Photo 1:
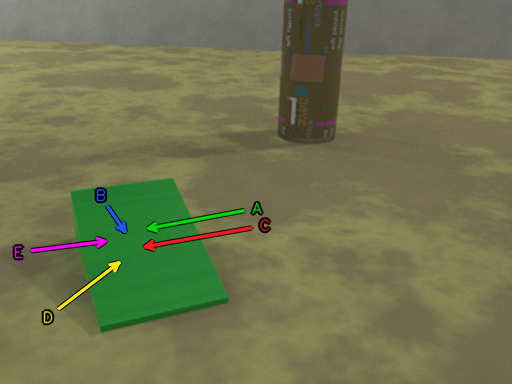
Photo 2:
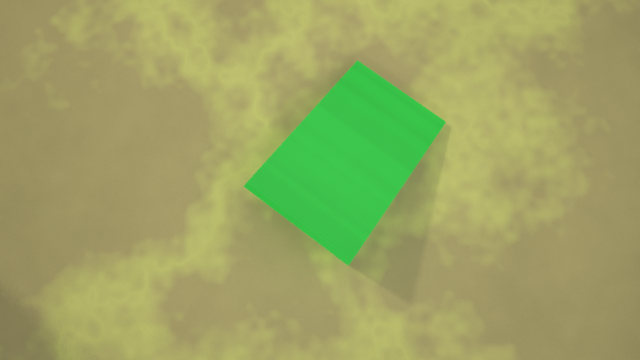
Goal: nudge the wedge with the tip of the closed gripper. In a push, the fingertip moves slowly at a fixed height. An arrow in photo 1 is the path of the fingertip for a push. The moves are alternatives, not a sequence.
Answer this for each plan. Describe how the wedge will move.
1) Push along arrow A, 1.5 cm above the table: It slides along with almost no turn.
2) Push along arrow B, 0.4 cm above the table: It slides along with almost no turn.
